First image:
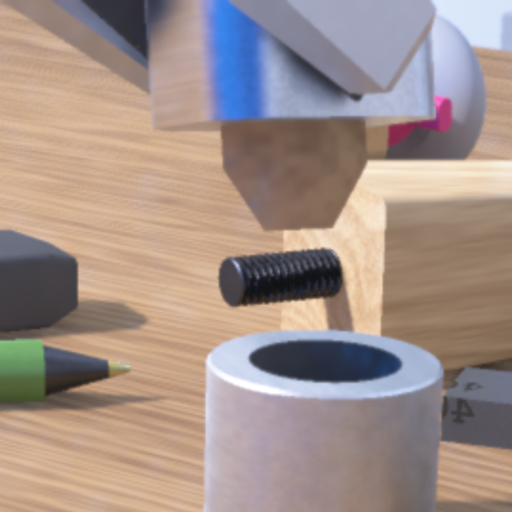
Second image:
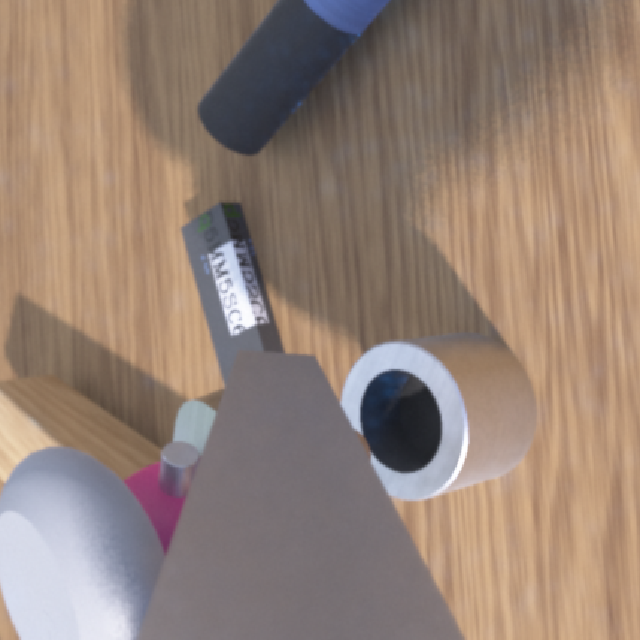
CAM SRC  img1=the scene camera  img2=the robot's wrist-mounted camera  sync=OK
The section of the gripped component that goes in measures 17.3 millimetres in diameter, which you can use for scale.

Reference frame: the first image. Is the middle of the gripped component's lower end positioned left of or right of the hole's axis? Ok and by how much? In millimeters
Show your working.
Tip at [298, 229], hole at [325, 360]
Gap along the axis ≈ 16.4 mm
Pushed straight in, it lands at [294, 361]
Its miss has a component of 31.1 px left
Scale that way ≈ 8.17 px/mm
Offset = 31.1 / 8.17 = 3.8 mm
So: Left, 3.8 mm
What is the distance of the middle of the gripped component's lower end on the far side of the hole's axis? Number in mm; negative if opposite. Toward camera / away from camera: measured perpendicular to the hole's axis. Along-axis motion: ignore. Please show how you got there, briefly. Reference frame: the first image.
The first image: tip at [298, 229], hole at [325, 360]
The second image: tip at [354, 450], hole at [399, 421]
Let g be the gap along the axis, d the offset away from the first image's camera, and s the offset to the right in the first image
s ≈ -3.8 mm
In the first image it looks 15.6 mm out along the axis: 0.96 g + 0.28 d = 15.6
In the second image it looks 8.6 mm out along the axis: 0.62 g + 0.73 d + 0.29 s = 8.6
Solving: g = 16.4 mm, d = -0.7 mm
So: -0.7
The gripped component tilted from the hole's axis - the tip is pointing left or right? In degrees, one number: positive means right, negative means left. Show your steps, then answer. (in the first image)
Tip at [298, 229]
20 mm back along its center line: [290, 60]
If it were straight, that would be at [303, 62]
The difference has a component of 14.0 px left
At about 8.52 px/mm, that's 14.0 / 8.52 = 1.6 mm
Its back end leans asin(1.6 / 20) = 5° that way, so its tip points right
So: 5
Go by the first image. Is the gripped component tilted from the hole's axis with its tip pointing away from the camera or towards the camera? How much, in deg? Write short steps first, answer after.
If it were straight, the gripped component would be seen about 77° from end-on
It's seen about 90° from end-on
Its back end leans 90 - 77 = 13° away from the camera, so its tip points towards the camera
So: Towards, 13°
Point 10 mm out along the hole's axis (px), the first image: [328, 281]
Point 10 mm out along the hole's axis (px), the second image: [364, 428]
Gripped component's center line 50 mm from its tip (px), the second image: [102, 567]
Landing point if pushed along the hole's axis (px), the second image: [412, 437]
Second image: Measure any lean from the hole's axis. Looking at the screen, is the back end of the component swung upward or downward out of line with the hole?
downward
